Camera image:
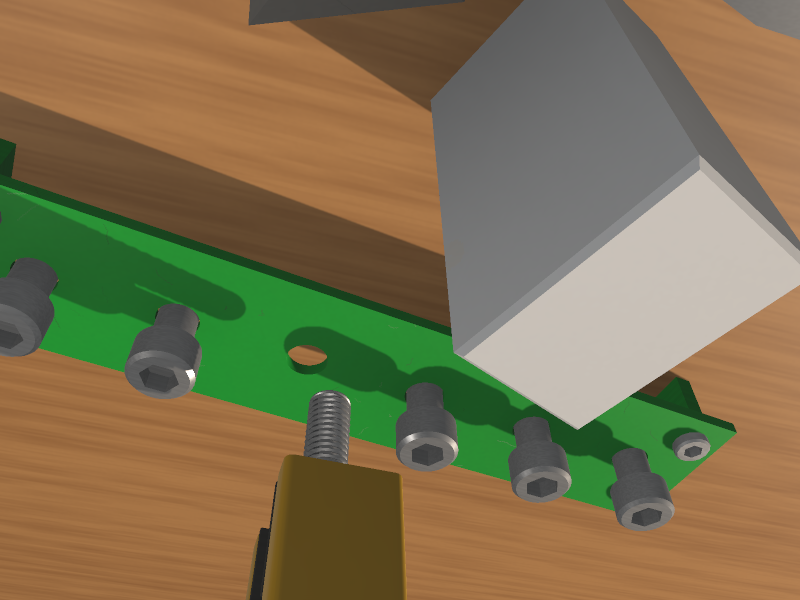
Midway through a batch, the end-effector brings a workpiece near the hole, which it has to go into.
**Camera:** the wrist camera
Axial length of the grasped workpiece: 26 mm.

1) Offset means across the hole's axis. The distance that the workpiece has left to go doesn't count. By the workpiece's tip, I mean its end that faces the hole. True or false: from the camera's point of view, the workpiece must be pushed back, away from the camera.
True
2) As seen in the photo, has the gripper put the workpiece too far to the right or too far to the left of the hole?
It has put it too far to the right.
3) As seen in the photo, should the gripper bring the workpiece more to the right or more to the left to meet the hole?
It should bring it more to the left.
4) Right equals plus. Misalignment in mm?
4.0 mm
